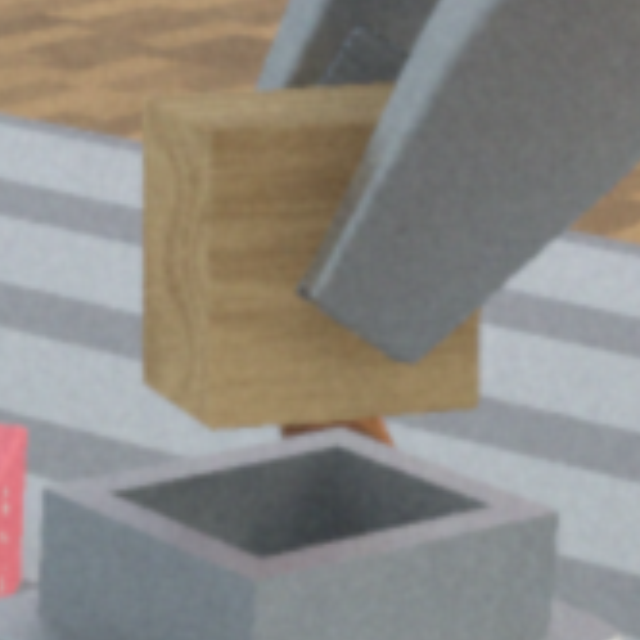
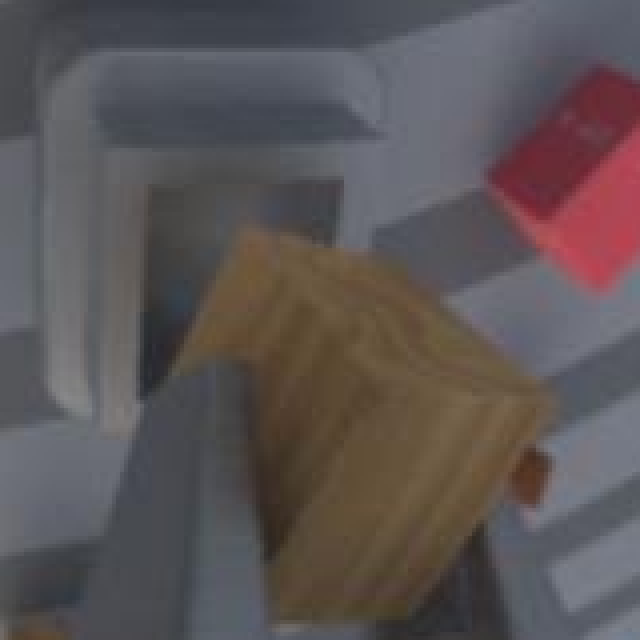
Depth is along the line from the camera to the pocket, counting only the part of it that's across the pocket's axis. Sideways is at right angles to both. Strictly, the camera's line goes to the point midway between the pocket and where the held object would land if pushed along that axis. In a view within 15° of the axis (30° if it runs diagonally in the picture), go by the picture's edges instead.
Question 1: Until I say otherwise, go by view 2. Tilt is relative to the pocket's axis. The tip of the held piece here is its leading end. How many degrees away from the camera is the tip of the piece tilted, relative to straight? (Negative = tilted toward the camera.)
-2°

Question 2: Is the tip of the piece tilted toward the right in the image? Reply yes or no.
no

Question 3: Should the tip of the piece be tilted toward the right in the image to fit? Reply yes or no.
yes

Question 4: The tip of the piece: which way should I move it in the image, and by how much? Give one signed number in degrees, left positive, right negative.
-4°

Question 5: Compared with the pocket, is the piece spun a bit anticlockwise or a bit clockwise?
clockwise

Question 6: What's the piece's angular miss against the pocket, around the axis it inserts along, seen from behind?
21 degrees clockwise

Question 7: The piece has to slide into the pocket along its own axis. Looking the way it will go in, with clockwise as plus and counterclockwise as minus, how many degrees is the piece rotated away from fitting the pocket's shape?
+21°
